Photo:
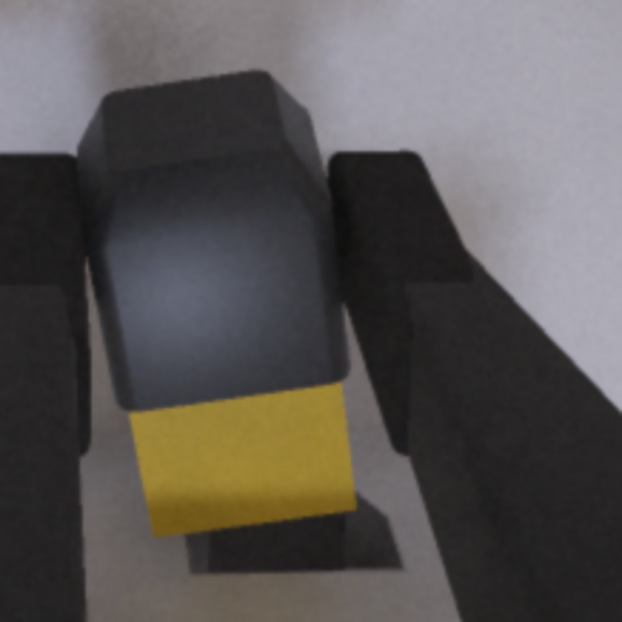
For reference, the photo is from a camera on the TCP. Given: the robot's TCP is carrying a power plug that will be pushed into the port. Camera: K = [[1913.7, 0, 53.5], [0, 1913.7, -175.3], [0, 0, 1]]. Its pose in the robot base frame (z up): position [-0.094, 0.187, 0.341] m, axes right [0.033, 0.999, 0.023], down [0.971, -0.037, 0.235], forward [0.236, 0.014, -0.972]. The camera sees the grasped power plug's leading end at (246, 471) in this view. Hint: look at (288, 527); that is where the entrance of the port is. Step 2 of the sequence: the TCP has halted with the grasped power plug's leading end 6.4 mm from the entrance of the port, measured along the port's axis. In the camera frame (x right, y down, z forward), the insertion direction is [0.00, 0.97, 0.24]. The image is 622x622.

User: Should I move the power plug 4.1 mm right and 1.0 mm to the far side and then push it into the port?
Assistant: Not yet. Swing the power plug's rear end 7 degrees right and 15 degrees to the far side, pivoting on its tip. Then make that move, and push it straight in.

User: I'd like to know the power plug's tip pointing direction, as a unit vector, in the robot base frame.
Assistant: [0.96, 0.13, -0.24]

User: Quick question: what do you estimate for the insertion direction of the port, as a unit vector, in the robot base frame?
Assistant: [1.00, -0.03, 0.00]

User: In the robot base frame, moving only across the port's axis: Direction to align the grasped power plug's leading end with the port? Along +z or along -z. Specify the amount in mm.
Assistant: 0.4 mm -z

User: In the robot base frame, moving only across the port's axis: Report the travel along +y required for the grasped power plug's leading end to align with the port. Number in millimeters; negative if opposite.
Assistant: 4.2
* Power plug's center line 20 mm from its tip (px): (221, 314)
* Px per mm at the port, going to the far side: 6.1
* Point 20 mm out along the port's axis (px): (293, 340)
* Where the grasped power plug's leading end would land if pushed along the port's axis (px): (245, 530)
